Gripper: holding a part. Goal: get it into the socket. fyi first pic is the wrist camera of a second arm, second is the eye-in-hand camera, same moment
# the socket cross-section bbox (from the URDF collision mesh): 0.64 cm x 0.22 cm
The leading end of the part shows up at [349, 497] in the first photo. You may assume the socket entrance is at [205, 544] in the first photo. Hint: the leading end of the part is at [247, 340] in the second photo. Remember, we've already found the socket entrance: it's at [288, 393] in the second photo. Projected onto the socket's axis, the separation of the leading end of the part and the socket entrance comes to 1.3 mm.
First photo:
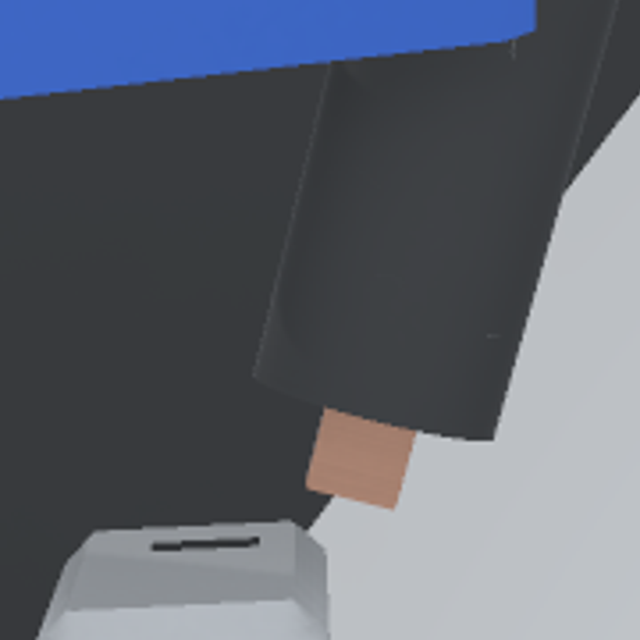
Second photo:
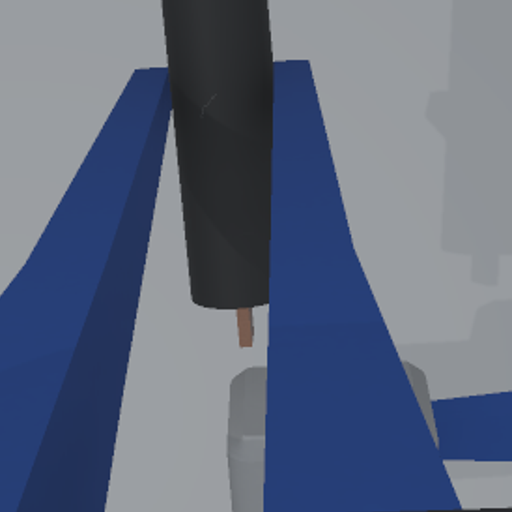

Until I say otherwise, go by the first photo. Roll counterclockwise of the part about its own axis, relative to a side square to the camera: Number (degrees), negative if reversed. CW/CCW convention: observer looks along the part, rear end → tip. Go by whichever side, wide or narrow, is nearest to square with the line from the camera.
4.0

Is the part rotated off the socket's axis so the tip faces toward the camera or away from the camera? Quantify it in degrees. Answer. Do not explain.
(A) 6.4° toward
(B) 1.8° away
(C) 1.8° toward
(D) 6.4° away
C

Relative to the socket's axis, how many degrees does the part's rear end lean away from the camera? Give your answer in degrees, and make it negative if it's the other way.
1.8

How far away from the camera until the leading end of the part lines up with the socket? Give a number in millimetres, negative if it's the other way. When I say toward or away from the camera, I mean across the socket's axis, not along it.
-4.4

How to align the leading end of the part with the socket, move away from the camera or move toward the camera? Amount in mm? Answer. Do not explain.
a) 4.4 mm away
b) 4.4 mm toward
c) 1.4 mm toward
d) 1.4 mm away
b

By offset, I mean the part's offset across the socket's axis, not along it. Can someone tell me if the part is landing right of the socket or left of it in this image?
It's landing right of it.

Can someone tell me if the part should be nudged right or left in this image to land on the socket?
It should be nudged left.

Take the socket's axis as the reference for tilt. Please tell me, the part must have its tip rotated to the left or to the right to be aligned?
To the right.

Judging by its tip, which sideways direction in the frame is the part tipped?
Left
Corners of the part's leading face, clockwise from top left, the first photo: [304, 484], [394, 506], [395, 511], [305, 488]
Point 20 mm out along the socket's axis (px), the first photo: [182, 194]
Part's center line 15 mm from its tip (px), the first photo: [415, 249]
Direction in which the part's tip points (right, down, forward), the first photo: [-0.24, 0.90, 0.35]
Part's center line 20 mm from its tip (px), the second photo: [230, 167]
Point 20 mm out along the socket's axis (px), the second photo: [278, 229]
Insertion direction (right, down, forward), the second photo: [0.07, 0.91, 0.41]
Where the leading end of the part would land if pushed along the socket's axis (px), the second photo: [247, 350]
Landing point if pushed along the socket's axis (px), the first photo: [350, 518]

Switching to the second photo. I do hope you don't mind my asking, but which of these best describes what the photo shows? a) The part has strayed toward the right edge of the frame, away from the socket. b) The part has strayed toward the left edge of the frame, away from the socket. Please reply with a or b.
b

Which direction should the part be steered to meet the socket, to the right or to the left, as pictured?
It should be steered to the right.
